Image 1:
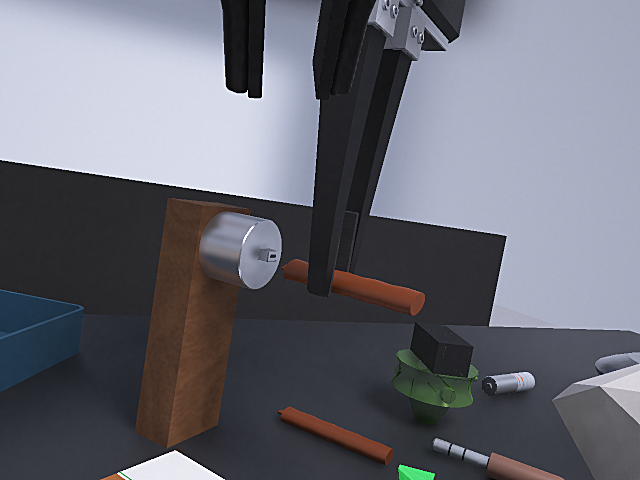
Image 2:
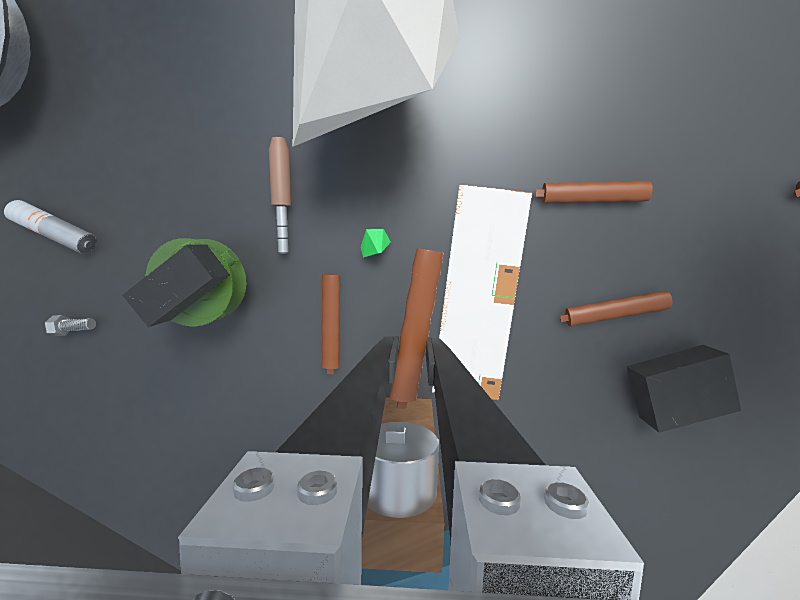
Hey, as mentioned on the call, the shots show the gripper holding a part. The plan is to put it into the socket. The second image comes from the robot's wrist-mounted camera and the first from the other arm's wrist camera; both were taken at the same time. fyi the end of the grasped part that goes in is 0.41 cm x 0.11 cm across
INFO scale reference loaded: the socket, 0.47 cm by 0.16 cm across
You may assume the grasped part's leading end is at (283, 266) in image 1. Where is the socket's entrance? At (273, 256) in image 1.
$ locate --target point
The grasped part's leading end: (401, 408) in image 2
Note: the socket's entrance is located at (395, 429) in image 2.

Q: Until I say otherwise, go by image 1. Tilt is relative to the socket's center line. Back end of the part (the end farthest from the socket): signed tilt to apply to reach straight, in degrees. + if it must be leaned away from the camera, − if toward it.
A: 8°
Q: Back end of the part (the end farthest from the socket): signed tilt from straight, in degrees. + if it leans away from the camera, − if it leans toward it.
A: -8°
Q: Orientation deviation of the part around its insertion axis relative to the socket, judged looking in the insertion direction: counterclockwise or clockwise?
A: counterclockwise
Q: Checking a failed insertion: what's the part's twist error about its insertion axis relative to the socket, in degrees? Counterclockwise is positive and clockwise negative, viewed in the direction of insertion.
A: 25°
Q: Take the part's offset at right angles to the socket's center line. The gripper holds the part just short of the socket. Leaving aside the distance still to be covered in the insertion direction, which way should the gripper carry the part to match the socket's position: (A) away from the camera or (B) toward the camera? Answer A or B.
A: A
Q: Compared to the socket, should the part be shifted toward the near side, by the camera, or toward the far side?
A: Toward the far side, 1.5 mm.
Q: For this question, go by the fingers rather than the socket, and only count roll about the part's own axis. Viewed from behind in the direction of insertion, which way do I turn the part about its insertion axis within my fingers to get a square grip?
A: Clockwise
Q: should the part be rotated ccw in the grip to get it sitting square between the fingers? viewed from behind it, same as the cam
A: no
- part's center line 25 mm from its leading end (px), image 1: (328, 279)
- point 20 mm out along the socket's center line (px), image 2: (396, 383)
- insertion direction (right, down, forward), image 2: [-0.03, 0.99, 0.15]
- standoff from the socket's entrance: 8.0 mm
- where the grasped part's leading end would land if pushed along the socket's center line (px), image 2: (400, 425)
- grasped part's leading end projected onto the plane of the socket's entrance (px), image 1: (269, 263)
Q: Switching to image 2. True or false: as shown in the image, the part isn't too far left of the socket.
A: True
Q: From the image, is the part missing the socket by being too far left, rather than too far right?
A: No
